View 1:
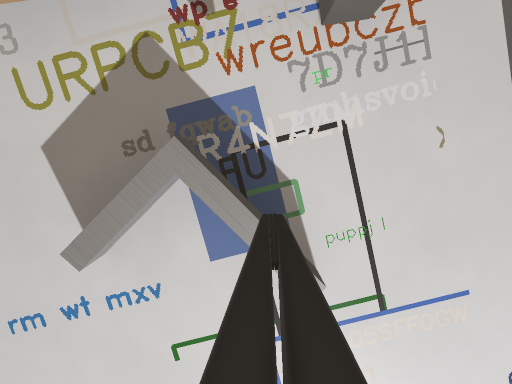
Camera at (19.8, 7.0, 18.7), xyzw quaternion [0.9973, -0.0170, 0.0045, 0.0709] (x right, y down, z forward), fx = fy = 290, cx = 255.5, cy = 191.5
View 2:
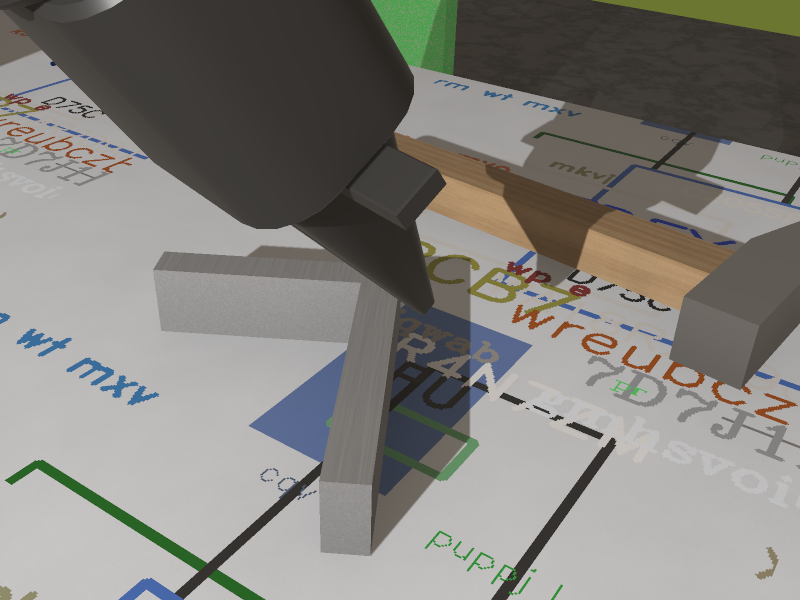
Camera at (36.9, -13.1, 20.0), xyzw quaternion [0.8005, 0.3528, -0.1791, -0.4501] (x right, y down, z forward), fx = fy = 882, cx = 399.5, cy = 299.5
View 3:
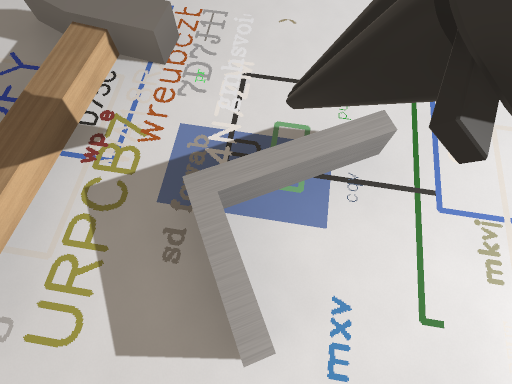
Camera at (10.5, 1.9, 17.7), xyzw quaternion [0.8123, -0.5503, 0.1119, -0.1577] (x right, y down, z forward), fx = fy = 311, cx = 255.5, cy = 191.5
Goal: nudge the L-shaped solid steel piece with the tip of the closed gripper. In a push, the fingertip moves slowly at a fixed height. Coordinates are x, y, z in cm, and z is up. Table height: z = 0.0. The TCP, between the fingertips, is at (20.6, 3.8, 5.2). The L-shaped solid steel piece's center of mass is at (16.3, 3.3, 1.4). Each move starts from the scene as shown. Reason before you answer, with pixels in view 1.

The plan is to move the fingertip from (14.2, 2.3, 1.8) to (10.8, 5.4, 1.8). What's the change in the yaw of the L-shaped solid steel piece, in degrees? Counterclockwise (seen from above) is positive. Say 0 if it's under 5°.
Center of mass: (198, 214)
Path: (161, 233) to (99, 183)
Looking along the push, its line passes 2.2 cm left of the center of mass.
Pushing on the left turns it clockwise.
Answer: -13

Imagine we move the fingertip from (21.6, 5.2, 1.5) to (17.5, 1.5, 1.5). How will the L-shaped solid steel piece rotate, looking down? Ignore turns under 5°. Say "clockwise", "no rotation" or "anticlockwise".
Center of mass: (198, 214)
Path: (283, 180) to (219, 242)
Looking along the push, its line passes 2.1 cm left of the center of mass.
Pushing on the left turns it clockwise.
Answer: clockwise

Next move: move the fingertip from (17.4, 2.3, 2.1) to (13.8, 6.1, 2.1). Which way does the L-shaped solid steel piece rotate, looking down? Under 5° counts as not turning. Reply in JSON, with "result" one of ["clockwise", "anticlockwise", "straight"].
Center of mass: (198, 214)
Path: (214, 233) to (148, 169)
Looking along the push, its line passes 0.1 cm right of the center of mass.
That leaves almost no lever to turn it.
Answer: {"result": "straight"}
